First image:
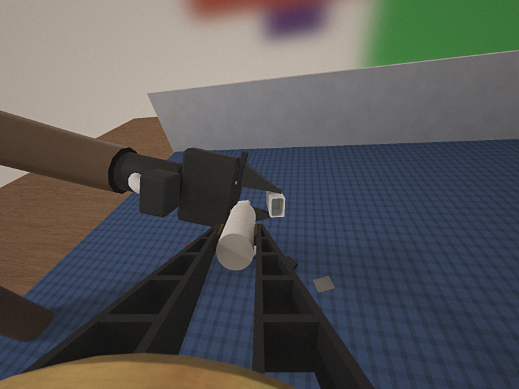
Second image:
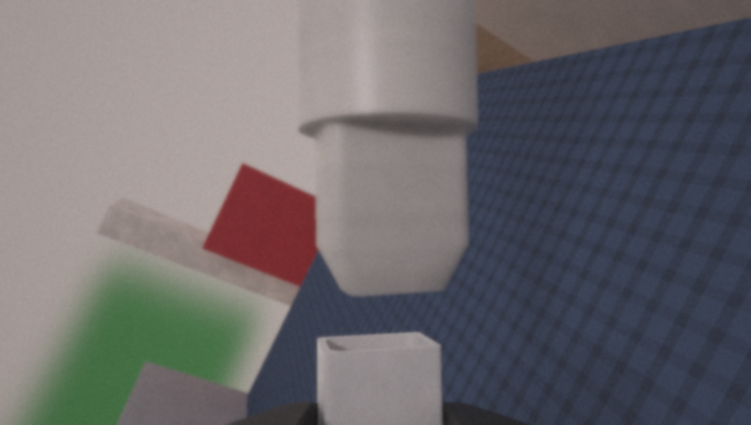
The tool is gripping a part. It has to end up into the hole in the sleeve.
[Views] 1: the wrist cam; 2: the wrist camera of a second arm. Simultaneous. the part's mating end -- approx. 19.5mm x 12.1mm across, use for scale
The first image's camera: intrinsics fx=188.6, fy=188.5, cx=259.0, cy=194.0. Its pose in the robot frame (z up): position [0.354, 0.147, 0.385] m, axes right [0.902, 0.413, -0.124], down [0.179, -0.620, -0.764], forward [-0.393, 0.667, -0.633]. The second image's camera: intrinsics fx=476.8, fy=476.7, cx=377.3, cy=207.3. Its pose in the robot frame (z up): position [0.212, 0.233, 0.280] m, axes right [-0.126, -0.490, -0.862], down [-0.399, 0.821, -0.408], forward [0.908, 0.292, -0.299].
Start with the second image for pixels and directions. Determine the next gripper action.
Tilt the part's back end 3 degrees away from the camera, pivoting on its tip. Roll it 4 degrees clockwise, as seen from its back end. Move the part 0.003 m left and 0.036 m away from the camera. Then push it straight in.
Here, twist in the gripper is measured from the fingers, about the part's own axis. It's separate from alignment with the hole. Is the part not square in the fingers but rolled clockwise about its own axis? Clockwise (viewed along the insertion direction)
No
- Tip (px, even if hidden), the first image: (244, 208)
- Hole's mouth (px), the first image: (277, 207)
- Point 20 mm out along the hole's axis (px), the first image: (280, 214)
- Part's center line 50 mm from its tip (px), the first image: (240, 229)
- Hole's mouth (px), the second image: (376, 341)
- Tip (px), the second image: (391, 289)
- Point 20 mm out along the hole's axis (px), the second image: (374, 246)
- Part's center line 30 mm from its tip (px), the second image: (387, 74)
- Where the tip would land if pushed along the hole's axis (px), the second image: (393, 395)
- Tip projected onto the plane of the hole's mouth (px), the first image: (245, 203)
